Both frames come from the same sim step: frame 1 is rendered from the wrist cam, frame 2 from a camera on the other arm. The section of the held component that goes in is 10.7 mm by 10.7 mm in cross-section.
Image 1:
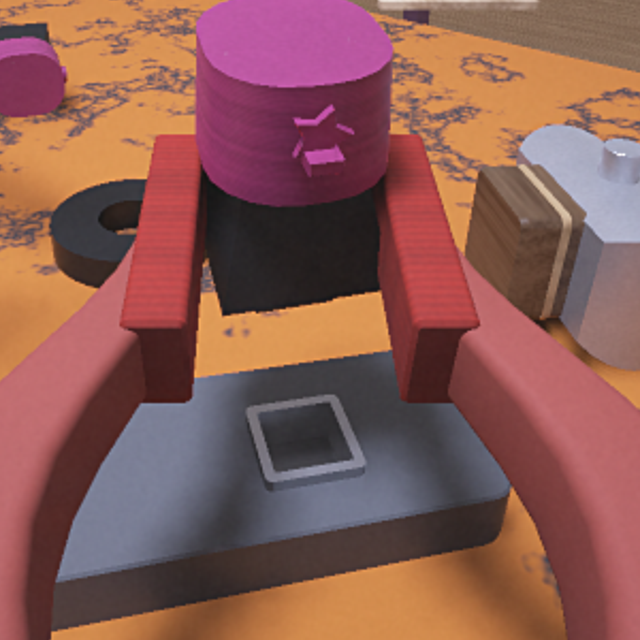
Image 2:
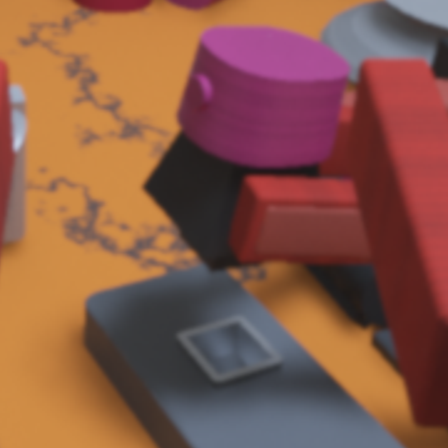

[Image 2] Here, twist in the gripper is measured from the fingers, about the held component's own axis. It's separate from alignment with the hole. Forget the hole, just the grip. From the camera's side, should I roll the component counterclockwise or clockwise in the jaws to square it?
clockwise
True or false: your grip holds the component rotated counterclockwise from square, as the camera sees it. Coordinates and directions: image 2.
True
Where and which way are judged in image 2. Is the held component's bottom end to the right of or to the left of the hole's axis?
left
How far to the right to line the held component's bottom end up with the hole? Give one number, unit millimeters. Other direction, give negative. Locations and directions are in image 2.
+3.3
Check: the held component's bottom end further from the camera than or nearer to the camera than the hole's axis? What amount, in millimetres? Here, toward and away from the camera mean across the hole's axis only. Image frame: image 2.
5.1 mm nearer
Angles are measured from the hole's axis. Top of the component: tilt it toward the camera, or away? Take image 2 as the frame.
Toward
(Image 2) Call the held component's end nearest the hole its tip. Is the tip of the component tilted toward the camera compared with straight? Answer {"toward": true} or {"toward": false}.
{"toward": true}
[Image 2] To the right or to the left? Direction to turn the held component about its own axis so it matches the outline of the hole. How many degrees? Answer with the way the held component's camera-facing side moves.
0.1° right
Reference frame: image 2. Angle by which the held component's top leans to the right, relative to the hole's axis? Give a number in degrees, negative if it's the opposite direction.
+7.7
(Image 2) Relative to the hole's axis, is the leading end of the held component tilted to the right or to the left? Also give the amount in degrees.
7.7° left
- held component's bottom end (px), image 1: [284, 281]
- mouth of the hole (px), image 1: [303, 435]
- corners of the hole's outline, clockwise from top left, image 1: [256, 412], [329, 401], [354, 459], [274, 473]
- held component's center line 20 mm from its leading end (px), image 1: [288, 161]
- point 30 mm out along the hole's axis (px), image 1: [314, 265]
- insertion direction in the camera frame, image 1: [-0.01, 0.88, 0.48]
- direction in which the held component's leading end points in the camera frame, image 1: [0.00, 0.80, 0.60]
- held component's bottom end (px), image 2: [221, 251]
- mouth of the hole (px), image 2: [229, 347]
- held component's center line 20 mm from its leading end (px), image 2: [249, 147]
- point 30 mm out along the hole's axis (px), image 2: [246, 206]
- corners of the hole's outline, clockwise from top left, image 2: [185, 336], [239, 321], [273, 357], [218, 375]
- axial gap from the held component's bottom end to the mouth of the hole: 23.8 mm
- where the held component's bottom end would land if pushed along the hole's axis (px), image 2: [208, 362]
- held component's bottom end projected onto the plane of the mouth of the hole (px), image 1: [279, 409]
